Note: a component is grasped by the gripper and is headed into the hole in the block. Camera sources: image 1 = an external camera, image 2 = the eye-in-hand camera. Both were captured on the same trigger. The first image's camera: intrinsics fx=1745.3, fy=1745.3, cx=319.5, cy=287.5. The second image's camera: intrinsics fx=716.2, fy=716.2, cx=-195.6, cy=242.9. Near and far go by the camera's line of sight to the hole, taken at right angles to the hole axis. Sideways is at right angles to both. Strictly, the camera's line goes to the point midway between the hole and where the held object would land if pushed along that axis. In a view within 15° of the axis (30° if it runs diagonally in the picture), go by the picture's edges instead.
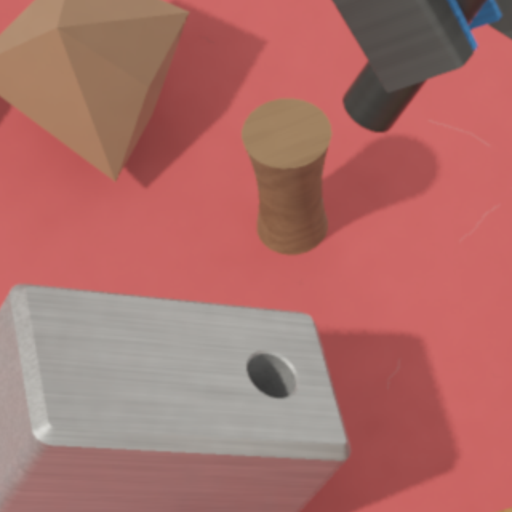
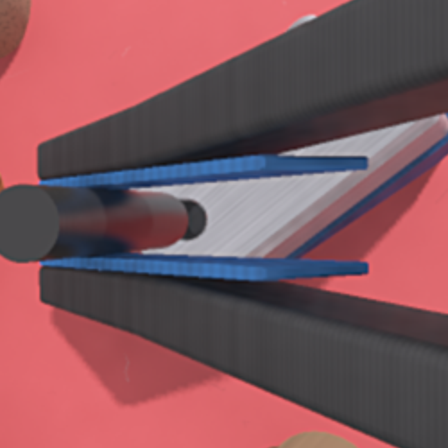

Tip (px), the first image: (368, 110)
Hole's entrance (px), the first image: (272, 374)
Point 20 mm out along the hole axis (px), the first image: (328, 304)
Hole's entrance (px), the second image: (182, 220)
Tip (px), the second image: (156, 220)
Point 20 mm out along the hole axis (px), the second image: (149, 221)
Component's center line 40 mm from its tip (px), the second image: (26, 223)
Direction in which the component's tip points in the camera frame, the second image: [0.70, -0.03, 0.71]
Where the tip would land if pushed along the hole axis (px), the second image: (252, 218)
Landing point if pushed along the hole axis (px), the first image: (211, 327)
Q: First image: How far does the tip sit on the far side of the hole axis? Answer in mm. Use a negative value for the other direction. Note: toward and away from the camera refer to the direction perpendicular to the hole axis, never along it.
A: 0.0
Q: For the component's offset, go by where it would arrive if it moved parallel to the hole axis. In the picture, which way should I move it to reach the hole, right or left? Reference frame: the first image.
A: right
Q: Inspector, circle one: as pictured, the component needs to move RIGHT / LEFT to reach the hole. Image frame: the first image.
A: Right
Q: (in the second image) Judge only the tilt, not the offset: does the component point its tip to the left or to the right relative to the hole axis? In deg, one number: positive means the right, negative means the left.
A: 0
